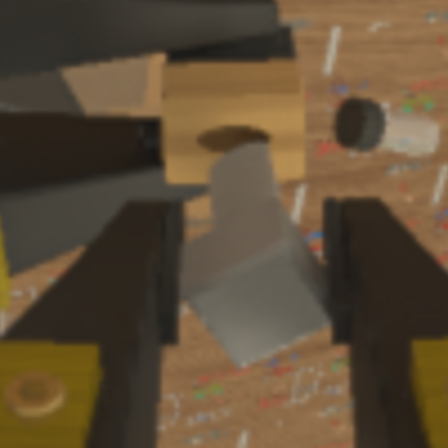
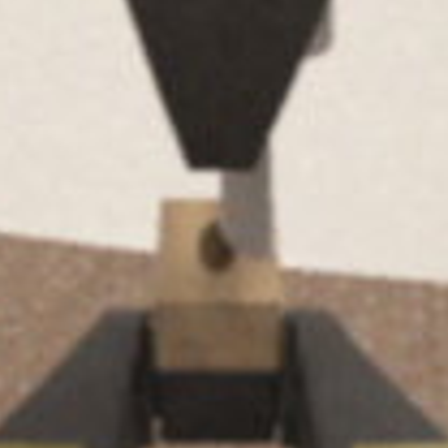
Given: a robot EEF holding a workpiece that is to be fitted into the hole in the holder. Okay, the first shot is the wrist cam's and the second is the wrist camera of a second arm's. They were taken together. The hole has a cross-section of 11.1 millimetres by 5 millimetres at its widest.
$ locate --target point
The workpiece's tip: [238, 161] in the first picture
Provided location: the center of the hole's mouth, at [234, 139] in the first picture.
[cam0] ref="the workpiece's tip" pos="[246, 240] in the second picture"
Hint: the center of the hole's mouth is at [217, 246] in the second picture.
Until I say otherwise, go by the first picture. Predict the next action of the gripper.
Tilt the workpiece's rear end 2.9° left, pivoting on its tip. Twist it 28.9° clockwise, as seen from its rear end. Shift the workpiece 0.5 mm left and 3.7 mm toward the camera. Then push it straight in.
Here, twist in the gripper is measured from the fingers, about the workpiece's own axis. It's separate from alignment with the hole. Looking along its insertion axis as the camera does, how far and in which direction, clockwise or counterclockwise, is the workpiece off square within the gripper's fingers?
It's 29.1° counterclockwise off square in the fingers.
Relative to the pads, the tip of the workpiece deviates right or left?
Left
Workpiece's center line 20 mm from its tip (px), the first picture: [249, 232]
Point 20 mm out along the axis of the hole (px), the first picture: [237, 213]
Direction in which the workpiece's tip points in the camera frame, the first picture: [-0.07, -0.31, 0.95]
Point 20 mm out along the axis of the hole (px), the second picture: [217, 106]
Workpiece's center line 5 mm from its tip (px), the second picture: [245, 206]
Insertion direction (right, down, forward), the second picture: [0.00, 0.89, 0.45]
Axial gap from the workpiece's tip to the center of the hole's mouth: 0.5 mm
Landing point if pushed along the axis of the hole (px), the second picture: [246, 243]
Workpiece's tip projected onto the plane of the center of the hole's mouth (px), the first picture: [238, 160]
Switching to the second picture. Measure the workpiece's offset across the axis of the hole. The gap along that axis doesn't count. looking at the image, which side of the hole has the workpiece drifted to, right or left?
right
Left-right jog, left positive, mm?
3.7 mm
